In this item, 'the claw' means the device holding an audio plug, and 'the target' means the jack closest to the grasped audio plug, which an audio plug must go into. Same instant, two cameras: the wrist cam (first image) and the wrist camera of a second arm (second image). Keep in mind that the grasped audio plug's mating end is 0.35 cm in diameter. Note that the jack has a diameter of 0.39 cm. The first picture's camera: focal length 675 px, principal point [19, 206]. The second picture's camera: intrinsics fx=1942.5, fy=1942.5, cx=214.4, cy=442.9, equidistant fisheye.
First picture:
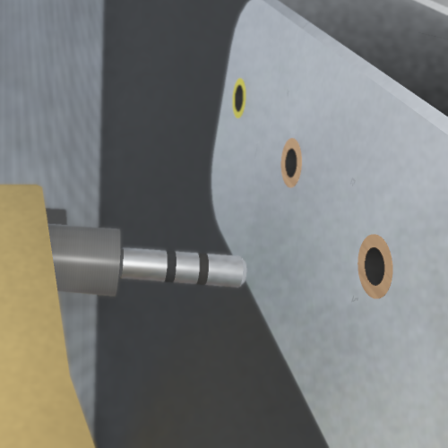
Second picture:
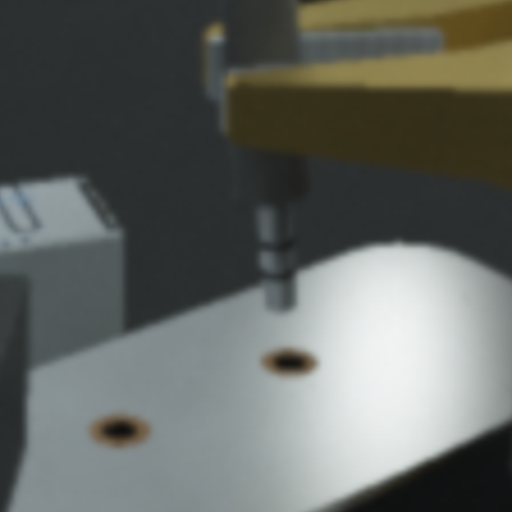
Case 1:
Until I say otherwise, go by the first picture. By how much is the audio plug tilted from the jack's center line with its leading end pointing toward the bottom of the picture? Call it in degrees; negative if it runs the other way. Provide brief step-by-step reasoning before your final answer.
Leading end at [243, 272]
20 mm back along its center line: [64, 258]
If it were straight, that would be at [64, 272]
The difference has a component of 13.7 px toward the top of the picture
At about 8.94 px/mm, that's 13.7 / 8.94 = 1.5 mm
Its back end leans asin(1.5 / 20) = 4° that way, so its leading end points toward the bottom of the picture
=> 4
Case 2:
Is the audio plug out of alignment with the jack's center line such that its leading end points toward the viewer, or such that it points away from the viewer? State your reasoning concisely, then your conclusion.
Leading end at [243, 272]
20 mm back along its center line: [64, 258]
If it were straight, that would be at [64, 272]
The difference has a component of 1.1 px away from the viewer
At about 0.68 px/mm, that's 1.1 / 0.68 = 1.6 mm
Its back end leans asin(1.6 / 20) = 5° that way, so its leading end points toward the viewer
=> toward
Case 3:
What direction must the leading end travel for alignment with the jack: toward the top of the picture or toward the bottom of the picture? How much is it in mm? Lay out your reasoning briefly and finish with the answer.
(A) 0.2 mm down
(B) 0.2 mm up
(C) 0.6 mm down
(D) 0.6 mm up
Leading end at [243, 272], jack at [374, 266]
Gap along the axis ≈ 10.7 mm
Pushed straight in, it lands at [339, 272]
Its miss has a component of 5.8 px toward the bottom of the picture
Scale that way ≈ 9.48 px/mm
Offset = 5.8 / 9.48 = 0.6 mm
=> D
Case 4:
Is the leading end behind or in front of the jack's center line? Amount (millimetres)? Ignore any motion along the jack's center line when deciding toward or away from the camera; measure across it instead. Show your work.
The first picture: leading end at [243, 272], jack at [374, 266]
The second picture: leading end at [281, 308], jack at [289, 362]
Let g be the gap along the axis, d the offset away from the first picture's camera, and s the offset downward in the first picture
s ≈ 0.6 mm
In the first picture it looks 12.9 mm out along the axis: 0.88 g + 0.47 d = 12.9
In the second picture it looks 5.7 mm out along the axis: 0.87 g - 0.48 d - 0.11 s = 5.7
Solving: g = 10.7 mm, d = 7.4 mm
=> behind, 7.4 mm
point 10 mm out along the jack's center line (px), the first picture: [275, 266]
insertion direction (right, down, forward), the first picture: [1.00, 0.00, 0.01]
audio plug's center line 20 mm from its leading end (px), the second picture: [269, 136]
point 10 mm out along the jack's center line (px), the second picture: [292, 282]
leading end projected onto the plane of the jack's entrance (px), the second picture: [278, 396]
